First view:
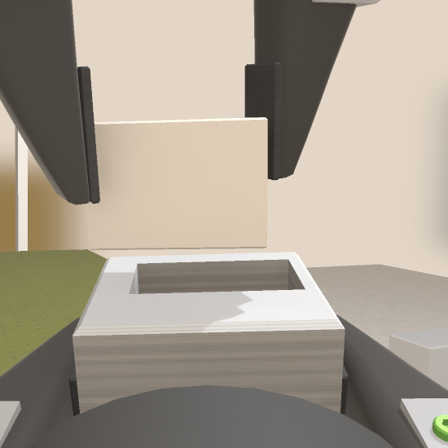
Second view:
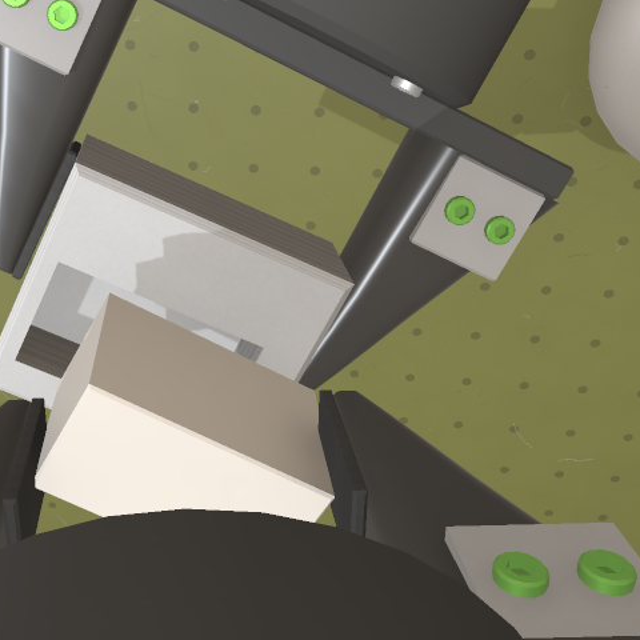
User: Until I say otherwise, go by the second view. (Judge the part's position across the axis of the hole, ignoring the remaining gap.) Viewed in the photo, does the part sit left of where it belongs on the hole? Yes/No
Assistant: No

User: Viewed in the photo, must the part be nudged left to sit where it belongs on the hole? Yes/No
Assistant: Yes

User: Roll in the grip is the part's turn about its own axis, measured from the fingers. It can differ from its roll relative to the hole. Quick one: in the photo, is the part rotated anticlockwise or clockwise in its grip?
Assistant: It's rotated clockwise in its grip.

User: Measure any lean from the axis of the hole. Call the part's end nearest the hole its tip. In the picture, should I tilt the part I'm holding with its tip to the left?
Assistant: Yes

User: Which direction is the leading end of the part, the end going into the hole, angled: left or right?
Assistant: right

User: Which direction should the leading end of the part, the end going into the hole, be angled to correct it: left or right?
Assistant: left

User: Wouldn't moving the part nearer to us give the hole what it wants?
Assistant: Yes

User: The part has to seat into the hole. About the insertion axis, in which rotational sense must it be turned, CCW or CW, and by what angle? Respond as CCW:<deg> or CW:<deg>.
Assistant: CCW:3

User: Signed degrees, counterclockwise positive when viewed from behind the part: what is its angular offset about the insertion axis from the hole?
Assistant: -3

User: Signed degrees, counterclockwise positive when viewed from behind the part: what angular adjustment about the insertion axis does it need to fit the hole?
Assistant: +3

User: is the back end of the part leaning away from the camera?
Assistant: yes

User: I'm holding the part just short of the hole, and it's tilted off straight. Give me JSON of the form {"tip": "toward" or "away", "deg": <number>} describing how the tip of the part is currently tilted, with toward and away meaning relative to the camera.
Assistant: {"tip": "toward", "deg": 5}

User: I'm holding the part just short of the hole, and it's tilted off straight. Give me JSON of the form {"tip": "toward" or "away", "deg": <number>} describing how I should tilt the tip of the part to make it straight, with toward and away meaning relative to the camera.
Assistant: {"tip": "away", "deg": 5}
